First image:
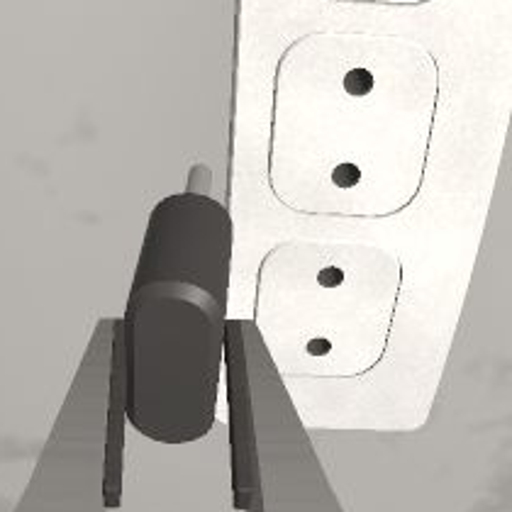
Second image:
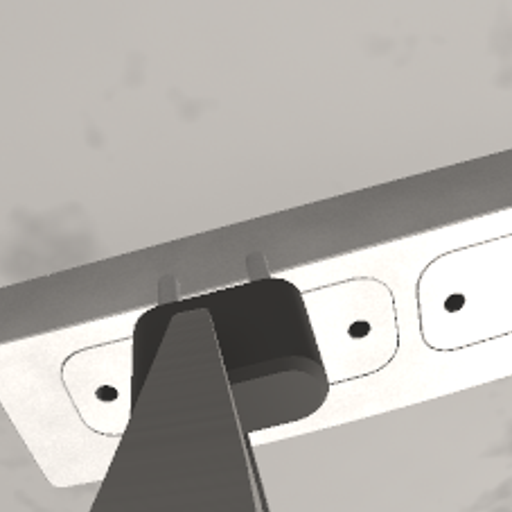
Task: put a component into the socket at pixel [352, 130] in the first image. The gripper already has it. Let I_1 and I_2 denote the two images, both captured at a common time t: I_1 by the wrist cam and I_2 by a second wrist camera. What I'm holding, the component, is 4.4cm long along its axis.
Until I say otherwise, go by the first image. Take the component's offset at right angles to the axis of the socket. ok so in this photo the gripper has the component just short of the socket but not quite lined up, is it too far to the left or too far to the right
too far to the left
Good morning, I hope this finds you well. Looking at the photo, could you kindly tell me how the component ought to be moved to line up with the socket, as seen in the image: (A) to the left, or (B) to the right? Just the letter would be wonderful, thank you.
B
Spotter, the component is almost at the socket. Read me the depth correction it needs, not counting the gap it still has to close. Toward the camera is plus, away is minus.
+15 mm
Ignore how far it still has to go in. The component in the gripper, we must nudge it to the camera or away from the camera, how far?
To the camera, 15 mm.
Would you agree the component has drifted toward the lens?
No
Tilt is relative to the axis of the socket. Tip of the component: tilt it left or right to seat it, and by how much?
Left by 3°
